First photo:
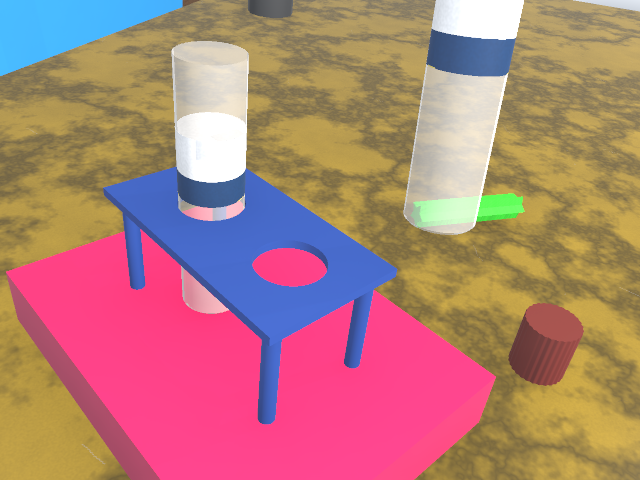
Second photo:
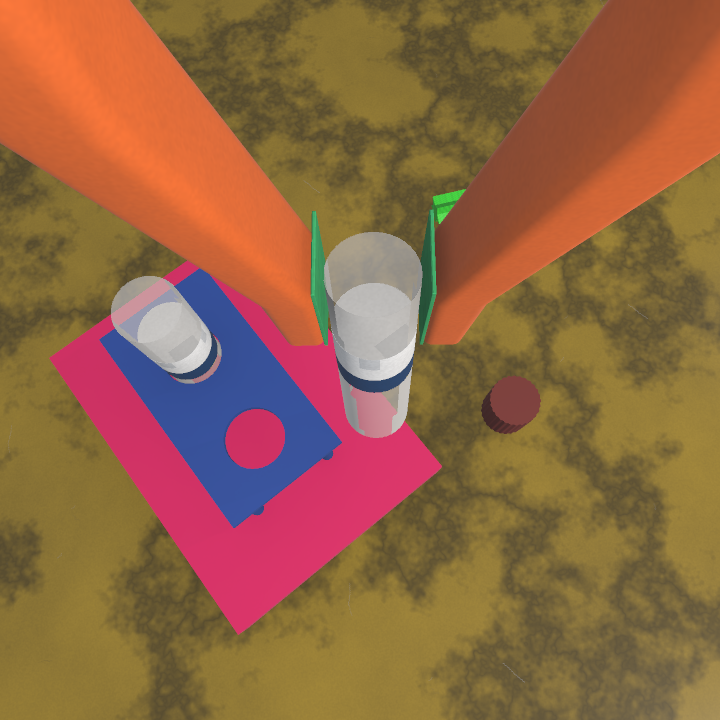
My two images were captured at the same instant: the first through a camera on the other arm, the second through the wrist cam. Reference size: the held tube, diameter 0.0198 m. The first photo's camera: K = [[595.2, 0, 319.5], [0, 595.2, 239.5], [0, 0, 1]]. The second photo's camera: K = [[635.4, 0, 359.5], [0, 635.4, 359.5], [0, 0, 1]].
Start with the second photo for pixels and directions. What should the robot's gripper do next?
Swing the held tube's rear end 8° toward the bottom of the picture, pivoting on its tip. Shift the held tube 41 mm to the left and 7 mm toward the bottom of the picture. Then push it straight in.
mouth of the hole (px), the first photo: (290, 262)
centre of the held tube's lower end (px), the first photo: (438, 220)
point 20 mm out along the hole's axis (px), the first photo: (295, 198)
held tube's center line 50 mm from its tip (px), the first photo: (473, 31)
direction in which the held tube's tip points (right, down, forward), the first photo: [-0.08, 0.89, 0.45]
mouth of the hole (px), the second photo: (254, 437)
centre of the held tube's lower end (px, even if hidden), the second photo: (376, 408)
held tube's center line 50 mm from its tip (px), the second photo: (374, 342)
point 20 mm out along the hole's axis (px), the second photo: (242, 427)
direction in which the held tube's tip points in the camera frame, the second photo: [0.03, 0.40, 0.92]
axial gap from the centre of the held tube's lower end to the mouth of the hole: 11 mm
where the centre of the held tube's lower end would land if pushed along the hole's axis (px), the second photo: (376, 415)
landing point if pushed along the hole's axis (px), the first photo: (430, 251)

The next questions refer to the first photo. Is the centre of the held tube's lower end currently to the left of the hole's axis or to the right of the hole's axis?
right

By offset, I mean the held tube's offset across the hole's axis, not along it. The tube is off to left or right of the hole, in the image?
Right
